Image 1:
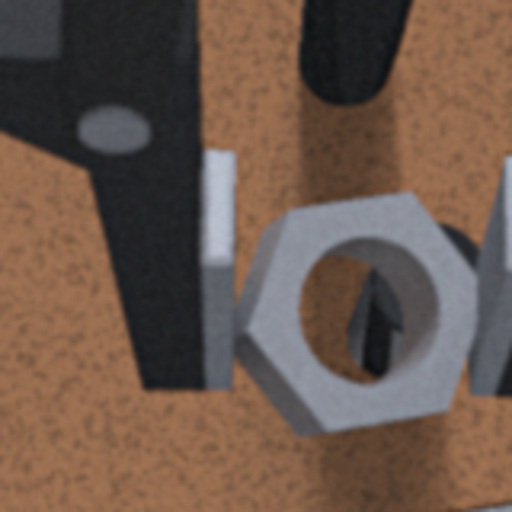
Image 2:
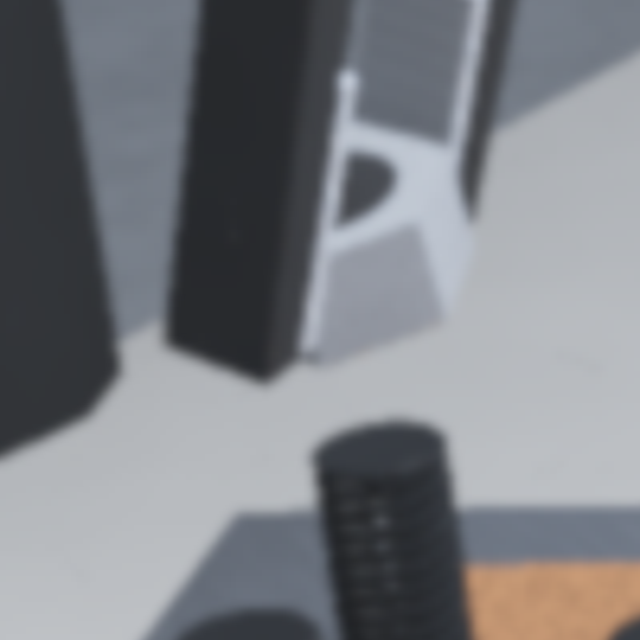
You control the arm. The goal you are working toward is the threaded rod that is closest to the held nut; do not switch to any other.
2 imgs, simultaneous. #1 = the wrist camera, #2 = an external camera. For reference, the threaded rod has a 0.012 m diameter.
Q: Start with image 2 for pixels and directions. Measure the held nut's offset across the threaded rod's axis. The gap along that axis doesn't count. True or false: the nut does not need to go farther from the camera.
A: True
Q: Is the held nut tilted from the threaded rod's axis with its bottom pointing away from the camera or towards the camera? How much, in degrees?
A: 11.3° away
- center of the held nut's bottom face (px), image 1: (337, 325)
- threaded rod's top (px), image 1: (431, 280)
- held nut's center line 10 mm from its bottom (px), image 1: (369, 311)
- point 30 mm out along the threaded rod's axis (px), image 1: (469, 221)
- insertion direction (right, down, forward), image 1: [0.01, -0.03, 1.00]
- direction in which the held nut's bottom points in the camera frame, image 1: [-0.21, -0.03, 0.98]
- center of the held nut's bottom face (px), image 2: (353, 294)
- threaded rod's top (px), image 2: (377, 445)
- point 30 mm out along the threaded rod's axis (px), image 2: (325, 101)
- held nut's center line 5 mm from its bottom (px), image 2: (338, 245)
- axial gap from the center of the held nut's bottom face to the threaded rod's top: 9 mm
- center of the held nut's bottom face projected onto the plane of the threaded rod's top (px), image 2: (368, 398)
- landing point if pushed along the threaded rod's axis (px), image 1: (332, 338)
